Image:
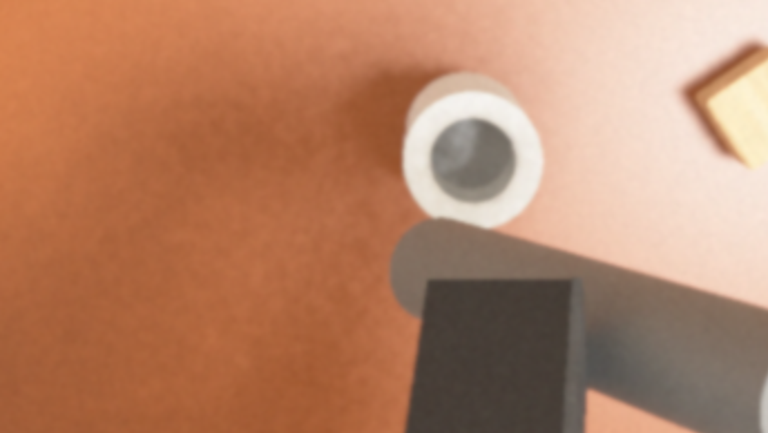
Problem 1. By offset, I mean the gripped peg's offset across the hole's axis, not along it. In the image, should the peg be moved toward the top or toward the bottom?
Top
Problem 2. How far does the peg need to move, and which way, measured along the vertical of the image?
4.5 mm toward the top
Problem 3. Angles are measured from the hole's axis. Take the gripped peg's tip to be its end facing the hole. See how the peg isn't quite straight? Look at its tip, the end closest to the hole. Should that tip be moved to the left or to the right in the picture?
Right
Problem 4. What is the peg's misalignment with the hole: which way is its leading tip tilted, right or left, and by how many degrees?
Left, 23.3 degrees
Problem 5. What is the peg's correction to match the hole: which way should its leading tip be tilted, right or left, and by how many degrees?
Right, 23.3 degrees
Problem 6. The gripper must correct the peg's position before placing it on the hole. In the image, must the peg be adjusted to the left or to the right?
To the right
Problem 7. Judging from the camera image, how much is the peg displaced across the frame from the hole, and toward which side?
4.8 mm toward the left
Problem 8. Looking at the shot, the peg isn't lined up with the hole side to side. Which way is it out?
Left
